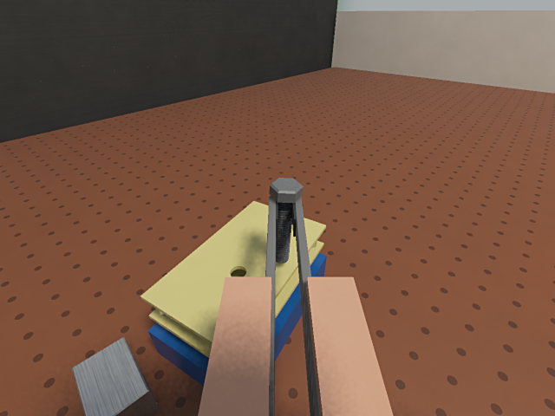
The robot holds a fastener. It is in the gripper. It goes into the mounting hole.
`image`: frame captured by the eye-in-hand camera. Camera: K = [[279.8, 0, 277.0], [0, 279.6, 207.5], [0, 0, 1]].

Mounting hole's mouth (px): [238, 272]
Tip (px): [281, 258]
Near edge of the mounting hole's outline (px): [238, 278]
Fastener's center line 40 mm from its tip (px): [286, 191]
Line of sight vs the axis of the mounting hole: 43°
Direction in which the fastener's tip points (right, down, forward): [-0.05, 0.82, 0.57]
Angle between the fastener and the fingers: 90°
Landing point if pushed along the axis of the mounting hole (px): [281, 264]
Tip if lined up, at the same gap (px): [237, 265]
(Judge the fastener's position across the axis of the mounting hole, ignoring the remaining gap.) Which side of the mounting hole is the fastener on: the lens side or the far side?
the far side
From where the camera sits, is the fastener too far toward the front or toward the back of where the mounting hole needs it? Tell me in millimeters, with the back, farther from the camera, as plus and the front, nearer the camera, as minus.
+3.0 mm
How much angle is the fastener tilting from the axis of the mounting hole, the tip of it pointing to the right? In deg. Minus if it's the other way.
-3
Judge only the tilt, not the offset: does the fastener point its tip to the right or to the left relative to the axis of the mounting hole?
Left
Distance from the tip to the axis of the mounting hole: 22.4 mm
